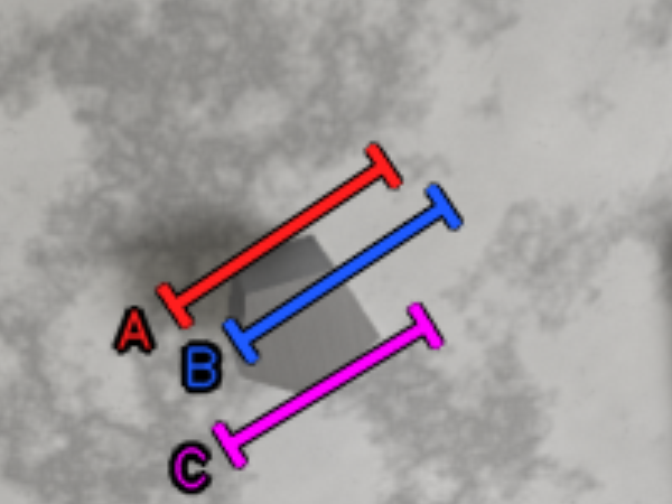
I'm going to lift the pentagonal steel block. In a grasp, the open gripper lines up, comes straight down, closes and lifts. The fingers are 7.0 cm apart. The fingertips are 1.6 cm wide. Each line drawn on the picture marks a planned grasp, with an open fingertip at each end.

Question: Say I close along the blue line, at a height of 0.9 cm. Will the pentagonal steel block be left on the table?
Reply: Yes.
